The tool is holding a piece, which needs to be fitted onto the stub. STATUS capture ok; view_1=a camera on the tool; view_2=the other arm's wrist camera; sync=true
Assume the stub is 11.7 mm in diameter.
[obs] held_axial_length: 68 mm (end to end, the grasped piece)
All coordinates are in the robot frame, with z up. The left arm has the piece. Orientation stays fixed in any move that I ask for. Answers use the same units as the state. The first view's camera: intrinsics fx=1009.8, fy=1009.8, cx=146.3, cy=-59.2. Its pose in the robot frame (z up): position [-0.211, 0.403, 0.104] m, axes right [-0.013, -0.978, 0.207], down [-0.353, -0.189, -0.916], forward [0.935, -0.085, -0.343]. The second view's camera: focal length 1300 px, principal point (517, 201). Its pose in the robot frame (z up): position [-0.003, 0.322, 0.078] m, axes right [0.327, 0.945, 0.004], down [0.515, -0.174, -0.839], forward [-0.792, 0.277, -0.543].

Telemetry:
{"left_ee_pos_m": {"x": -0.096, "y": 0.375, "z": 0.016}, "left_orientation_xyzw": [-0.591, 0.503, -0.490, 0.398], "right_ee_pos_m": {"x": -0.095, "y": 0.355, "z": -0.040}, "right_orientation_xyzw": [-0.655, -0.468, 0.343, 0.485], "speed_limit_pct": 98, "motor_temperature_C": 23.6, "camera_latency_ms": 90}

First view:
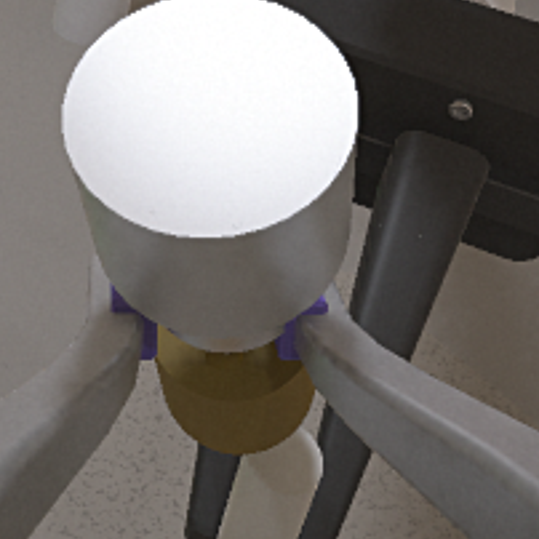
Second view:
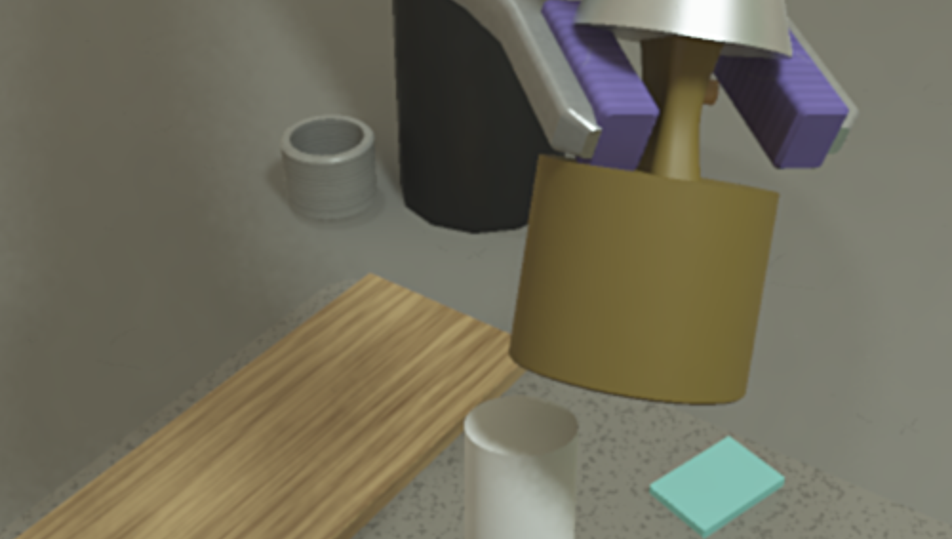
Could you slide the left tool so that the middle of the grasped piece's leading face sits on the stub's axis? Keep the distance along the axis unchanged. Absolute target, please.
{"x": -0.103, "y": 0.367, "z": 0.015}
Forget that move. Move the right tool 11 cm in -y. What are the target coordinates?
{"x": -0.095, "y": 0.245, "z": -0.040}
